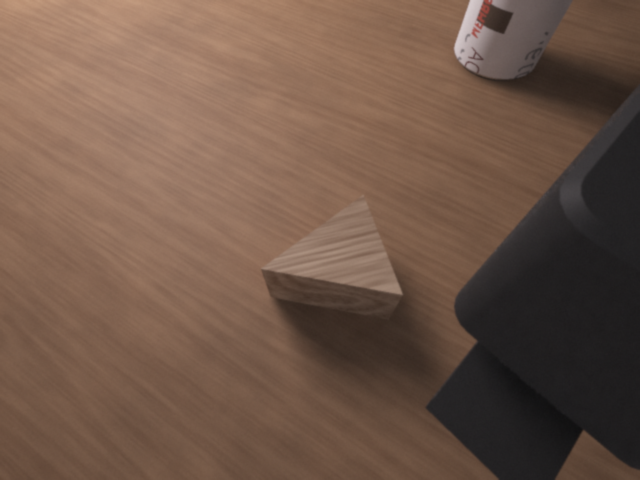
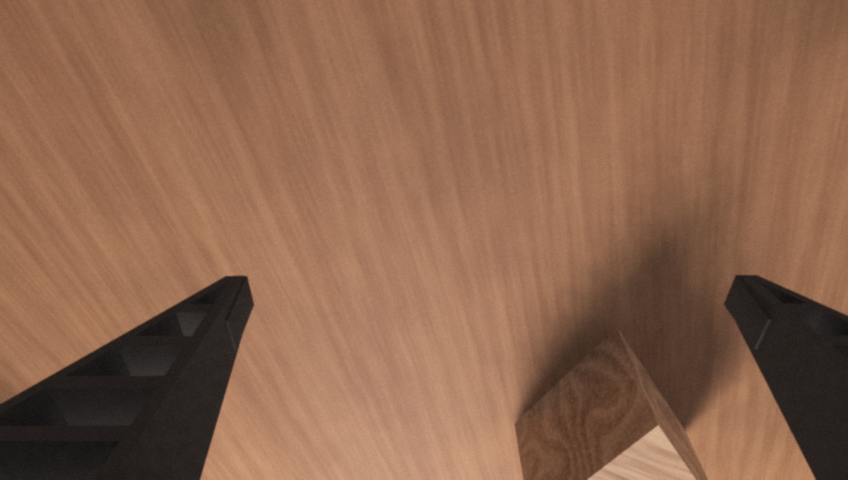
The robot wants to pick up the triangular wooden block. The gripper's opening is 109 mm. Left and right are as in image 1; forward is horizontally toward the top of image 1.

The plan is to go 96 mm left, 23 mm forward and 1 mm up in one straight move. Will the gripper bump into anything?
No.
